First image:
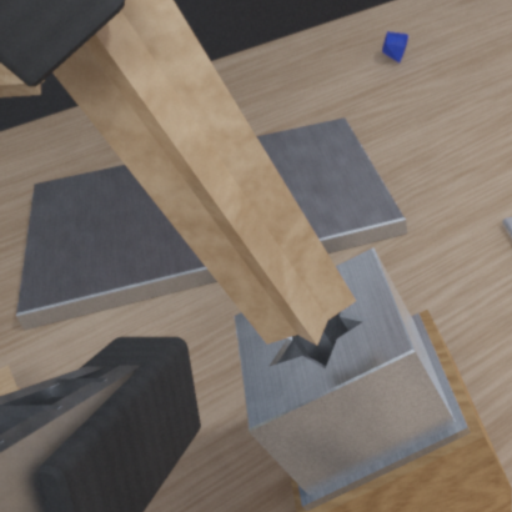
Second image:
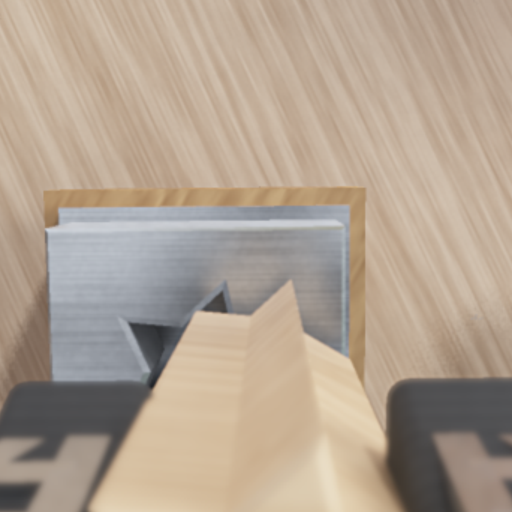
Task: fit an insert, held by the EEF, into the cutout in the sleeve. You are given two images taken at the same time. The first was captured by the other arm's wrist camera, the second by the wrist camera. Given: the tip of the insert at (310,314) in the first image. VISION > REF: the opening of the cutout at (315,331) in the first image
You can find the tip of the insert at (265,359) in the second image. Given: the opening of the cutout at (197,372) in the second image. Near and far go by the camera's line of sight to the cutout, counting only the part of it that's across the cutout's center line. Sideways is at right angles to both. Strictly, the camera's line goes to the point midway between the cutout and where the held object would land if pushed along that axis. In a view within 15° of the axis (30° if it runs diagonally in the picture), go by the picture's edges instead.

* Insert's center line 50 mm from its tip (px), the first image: (150,82)
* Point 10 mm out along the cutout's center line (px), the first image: (293,298)
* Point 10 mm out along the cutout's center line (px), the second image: (192,384)
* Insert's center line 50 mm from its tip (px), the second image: (263,438)
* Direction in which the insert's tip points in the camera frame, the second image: [0.01, -0.18, 0.98]
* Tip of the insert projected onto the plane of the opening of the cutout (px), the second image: (265,348)
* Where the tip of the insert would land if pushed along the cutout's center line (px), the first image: (335,351)

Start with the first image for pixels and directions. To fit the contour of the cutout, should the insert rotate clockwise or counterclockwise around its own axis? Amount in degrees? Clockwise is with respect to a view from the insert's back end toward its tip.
0.0°

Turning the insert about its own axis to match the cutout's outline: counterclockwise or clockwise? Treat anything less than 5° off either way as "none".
none

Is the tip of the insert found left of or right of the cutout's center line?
Right

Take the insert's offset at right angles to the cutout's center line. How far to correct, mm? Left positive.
1.0 mm

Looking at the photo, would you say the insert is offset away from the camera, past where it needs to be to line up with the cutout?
No

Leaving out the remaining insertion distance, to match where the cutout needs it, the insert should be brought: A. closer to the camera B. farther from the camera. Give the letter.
B

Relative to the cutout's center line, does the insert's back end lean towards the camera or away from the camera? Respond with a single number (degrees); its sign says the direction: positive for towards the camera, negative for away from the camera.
0.0
